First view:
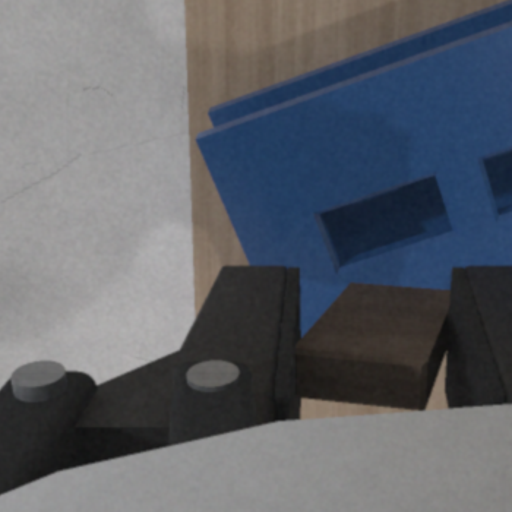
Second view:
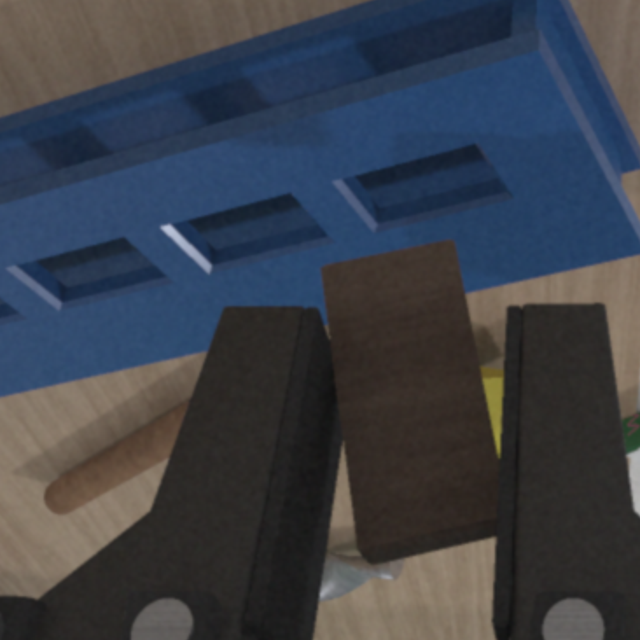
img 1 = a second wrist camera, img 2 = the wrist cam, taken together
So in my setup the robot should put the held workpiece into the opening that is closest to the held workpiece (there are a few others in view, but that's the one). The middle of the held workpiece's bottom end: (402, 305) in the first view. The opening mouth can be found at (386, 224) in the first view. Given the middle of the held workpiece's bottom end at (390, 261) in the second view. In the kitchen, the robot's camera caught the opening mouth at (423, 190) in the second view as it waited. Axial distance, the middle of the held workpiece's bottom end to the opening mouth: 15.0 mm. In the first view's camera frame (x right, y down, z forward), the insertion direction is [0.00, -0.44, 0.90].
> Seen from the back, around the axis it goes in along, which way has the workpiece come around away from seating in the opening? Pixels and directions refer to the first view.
Clockwise
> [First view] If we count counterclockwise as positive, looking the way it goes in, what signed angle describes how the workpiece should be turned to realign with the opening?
20°
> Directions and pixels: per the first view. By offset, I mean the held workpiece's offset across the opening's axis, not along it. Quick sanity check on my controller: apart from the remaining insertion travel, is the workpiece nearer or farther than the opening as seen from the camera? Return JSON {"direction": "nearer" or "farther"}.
{"direction": "farther"}
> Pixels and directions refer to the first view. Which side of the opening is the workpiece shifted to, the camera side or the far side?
The far side, 5.9 mm.
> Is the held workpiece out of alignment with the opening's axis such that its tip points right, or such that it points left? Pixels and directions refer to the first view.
Right
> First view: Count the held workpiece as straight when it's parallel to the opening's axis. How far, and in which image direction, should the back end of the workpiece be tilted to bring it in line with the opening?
11° to the right
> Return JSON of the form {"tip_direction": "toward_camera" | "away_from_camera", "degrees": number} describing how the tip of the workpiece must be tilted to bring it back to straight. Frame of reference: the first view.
{"tip_direction": "toward_camera", "degrees": 13}
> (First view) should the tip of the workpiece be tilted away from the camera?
no
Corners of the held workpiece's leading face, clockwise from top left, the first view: (355, 285), (452, 293), (450, 325), (354, 317)
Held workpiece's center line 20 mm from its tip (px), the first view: (375, 351)
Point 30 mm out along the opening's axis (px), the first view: (401, 318)
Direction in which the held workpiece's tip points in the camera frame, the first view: [0.23, -0.26, 0.94]
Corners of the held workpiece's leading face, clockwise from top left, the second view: (325, 264), (448, 239), (452, 258), (333, 282)
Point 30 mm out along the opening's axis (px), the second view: (396, 414)
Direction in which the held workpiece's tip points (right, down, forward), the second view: [-0.22, -0.84, 0.50]
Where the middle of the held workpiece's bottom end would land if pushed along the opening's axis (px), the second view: (405, 157)
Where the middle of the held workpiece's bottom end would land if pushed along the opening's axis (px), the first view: (395, 260)
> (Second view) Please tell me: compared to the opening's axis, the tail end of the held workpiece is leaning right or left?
Right
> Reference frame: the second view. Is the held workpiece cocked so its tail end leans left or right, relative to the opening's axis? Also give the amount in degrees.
15° right
